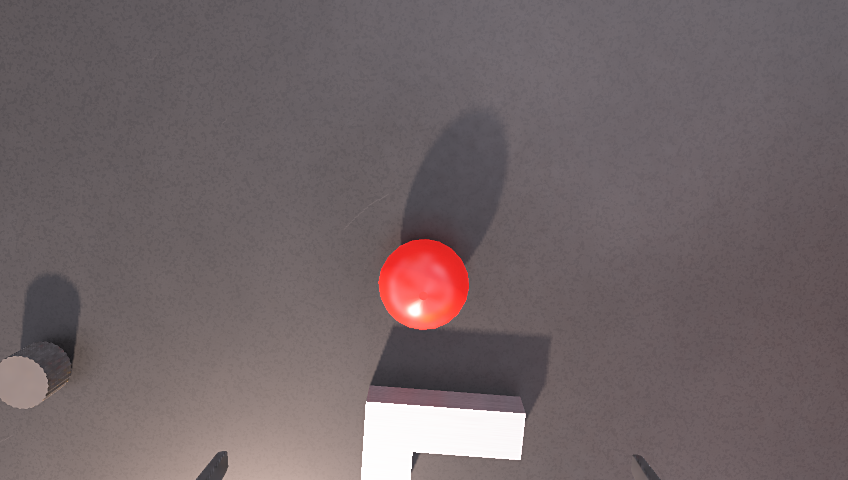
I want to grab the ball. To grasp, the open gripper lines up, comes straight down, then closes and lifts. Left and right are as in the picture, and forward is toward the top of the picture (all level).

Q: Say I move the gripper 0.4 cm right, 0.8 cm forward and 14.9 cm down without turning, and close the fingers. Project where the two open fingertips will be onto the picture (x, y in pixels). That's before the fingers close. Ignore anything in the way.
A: (335, 278) and (544, 280)

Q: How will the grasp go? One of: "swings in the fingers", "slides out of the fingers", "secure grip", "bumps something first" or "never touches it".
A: secure grip

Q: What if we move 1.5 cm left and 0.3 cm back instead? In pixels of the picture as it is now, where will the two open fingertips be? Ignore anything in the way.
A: (166, 470) and (568, 473)

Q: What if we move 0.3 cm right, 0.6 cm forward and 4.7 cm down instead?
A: (283, 363) and (596, 365)
